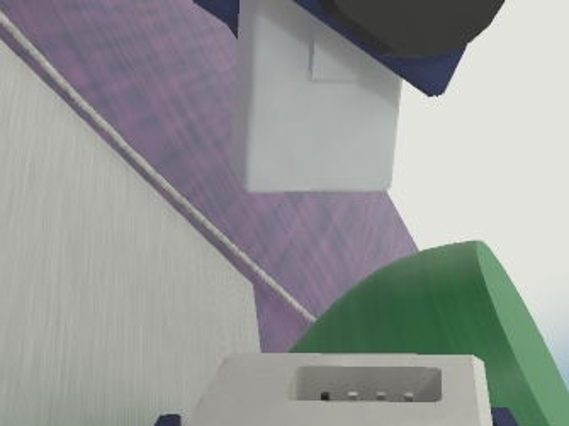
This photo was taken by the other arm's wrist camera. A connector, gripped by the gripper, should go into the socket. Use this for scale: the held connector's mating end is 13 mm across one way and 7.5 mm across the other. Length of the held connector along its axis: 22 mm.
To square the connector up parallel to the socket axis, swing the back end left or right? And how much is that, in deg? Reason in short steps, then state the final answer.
Tip at [309, 179]
10 mm back along its center line: [318, 67]
If it were straight, that would be at [306, 65]
The difference has a component of 12.7 px right
At about 11.68 px/mm, that's 12.7 / 11.68 = 1.1 mm
Its back end leans asin(1.1 / 10) = 6° that way, so its tip points left
So: Left, 6°

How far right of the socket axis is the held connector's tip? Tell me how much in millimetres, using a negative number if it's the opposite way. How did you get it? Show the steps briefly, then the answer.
Tip at [309, 179], socket at [365, 383]
Gap along the axis ≈ 18.2 mm
Pushed straight in, it lands at [315, 380]
Its miss has a component of 50.4 px left
Scale that way ≈ 11.24 px/mm
Offset = 50.4 / 11.24 = 4.5 mm
So: -4.5

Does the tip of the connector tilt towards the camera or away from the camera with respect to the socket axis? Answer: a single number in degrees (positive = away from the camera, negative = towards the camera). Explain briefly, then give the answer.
If it were straight, the connector would be seen about 80° from end-on
It's seen about 73° from end-on
Its back end leans 80 - 73 = 7° towards the camera, so its tip points away from the camera
So: 7

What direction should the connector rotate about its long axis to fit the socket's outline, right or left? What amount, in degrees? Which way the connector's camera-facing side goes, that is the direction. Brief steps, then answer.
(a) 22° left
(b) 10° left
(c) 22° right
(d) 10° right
Across its tip, its midline runs from [235, 179] to [379, 178]
Matched to the socket, that would run from [236, 171] to [383, 187]
So it's rolled about 22° right
So: a

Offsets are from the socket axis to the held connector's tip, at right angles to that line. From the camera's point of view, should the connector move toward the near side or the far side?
Toward the near side.

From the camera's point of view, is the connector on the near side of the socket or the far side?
The far side.

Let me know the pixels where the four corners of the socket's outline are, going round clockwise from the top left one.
[296, 365], [441, 367], [442, 402], [283, 400]

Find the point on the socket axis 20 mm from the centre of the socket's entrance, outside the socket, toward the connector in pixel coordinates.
[360, 159]

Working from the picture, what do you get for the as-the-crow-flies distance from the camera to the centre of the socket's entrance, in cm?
8.6 cm
